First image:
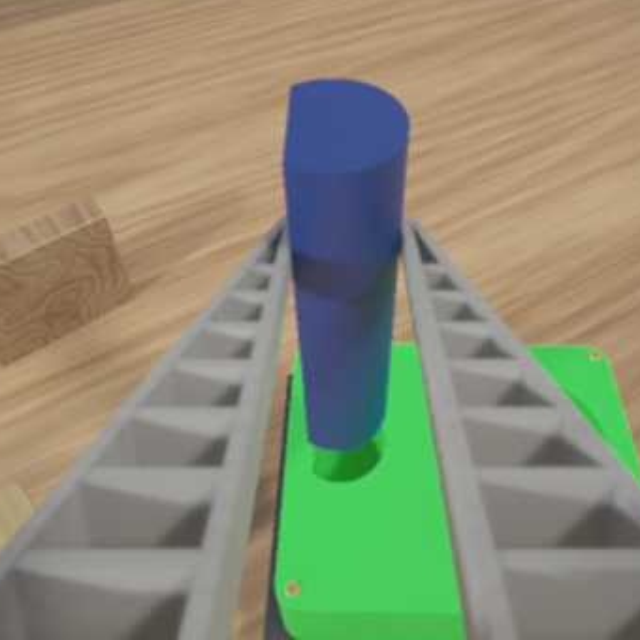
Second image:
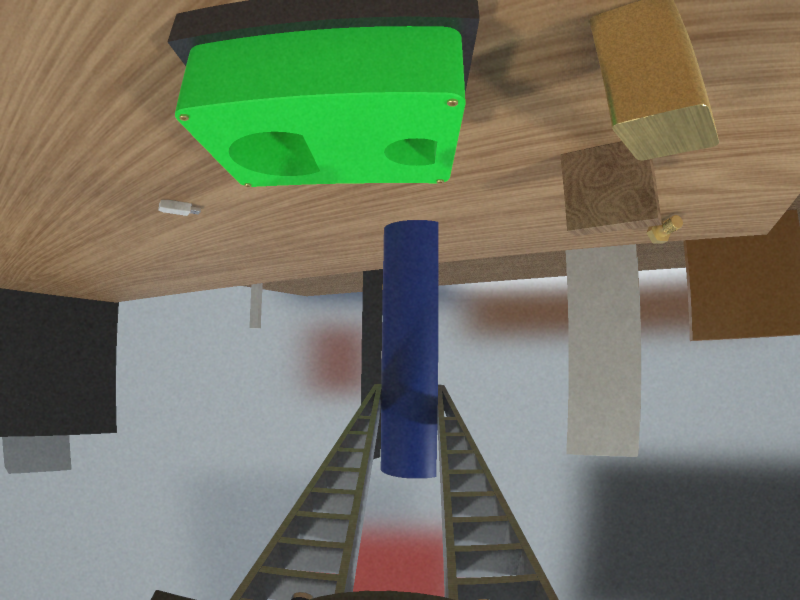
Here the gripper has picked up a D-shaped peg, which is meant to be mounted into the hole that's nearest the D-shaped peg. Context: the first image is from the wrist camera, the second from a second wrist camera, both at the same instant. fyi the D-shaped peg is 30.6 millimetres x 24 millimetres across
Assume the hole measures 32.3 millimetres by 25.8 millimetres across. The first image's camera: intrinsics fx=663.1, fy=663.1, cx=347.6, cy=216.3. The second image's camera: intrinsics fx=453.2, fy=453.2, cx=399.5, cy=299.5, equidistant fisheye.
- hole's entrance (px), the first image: (340, 439)
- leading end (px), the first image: (337, 403)
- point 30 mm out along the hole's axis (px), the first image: (340, 396)
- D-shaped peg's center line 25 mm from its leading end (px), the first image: (336, 358)
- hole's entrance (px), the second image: (416, 152)
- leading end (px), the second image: (417, 229)
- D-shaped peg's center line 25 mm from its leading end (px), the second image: (417, 284)
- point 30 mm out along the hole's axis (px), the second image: (416, 209)
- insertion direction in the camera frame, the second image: [0.01, -0.99, 0.12]
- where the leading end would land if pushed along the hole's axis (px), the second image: (417, 144)
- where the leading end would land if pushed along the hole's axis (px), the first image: (338, 465)
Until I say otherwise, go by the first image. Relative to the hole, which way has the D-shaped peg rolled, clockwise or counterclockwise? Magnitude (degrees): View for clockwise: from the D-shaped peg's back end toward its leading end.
1 degree counterclockwise
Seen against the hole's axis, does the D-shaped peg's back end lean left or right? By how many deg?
0 degrees
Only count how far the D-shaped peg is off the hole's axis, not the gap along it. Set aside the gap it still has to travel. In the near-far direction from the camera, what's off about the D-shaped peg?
It's too near the camera.
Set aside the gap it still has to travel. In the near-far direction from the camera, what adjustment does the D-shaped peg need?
Move it farther from the camera.
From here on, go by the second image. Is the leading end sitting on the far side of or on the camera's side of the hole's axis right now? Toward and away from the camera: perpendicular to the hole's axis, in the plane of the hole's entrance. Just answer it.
camera's side
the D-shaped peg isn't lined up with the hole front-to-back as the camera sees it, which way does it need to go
back, away from the camera
